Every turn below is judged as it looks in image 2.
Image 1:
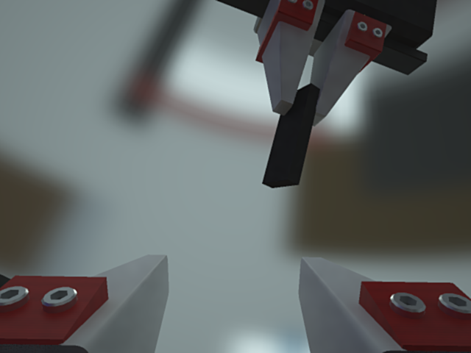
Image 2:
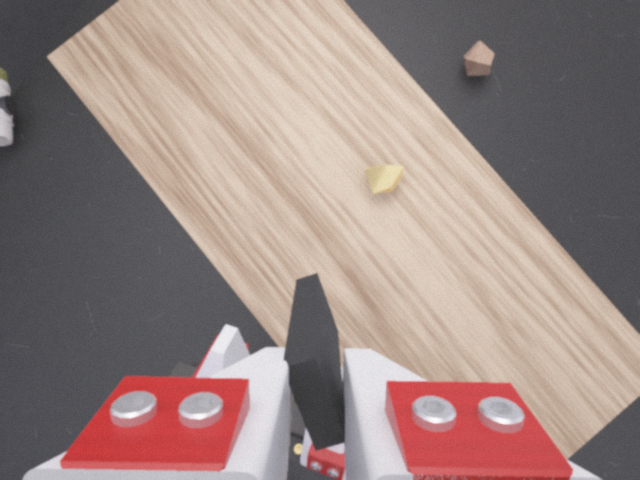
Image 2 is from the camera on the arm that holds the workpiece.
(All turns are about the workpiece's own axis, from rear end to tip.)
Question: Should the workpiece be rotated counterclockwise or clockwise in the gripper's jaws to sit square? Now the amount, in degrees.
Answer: Clockwise, 20°
